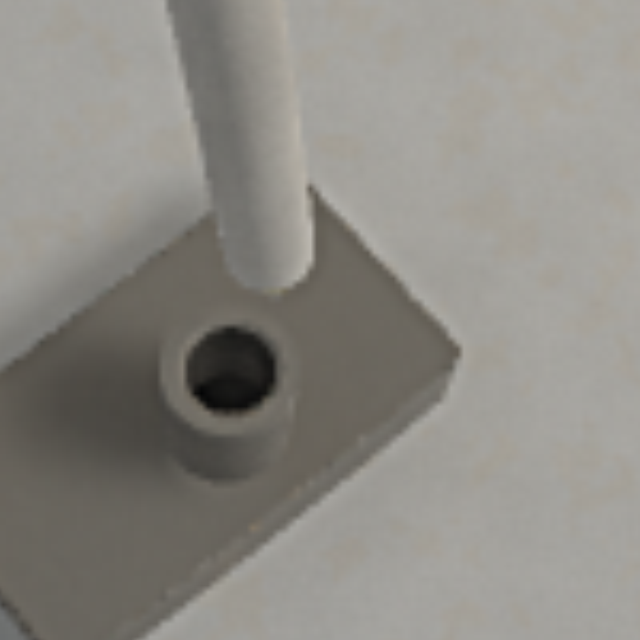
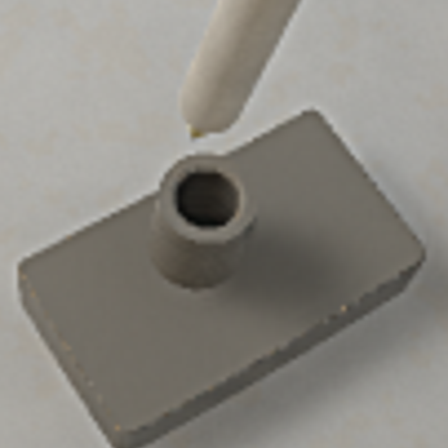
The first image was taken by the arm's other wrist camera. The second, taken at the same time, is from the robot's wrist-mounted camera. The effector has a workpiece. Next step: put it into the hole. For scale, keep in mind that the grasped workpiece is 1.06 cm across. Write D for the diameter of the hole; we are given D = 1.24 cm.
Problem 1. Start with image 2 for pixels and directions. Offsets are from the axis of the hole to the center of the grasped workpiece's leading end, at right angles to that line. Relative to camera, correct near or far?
Far

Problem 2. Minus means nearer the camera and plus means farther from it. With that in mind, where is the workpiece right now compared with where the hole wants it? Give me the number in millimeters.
-2 mm

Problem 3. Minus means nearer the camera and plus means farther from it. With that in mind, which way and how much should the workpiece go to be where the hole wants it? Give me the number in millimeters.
+2 mm

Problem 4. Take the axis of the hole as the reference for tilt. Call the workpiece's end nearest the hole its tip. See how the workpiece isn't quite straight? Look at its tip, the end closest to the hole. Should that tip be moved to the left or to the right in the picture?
Right

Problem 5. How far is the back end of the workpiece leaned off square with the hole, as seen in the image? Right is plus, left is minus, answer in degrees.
6°

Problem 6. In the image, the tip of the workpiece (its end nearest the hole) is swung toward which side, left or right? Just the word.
left

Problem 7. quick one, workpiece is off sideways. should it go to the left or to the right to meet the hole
to the right

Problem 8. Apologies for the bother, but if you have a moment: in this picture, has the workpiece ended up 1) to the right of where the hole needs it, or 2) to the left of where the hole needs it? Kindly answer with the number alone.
2

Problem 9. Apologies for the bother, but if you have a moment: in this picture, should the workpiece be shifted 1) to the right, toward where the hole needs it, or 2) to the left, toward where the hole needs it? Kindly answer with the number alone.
1
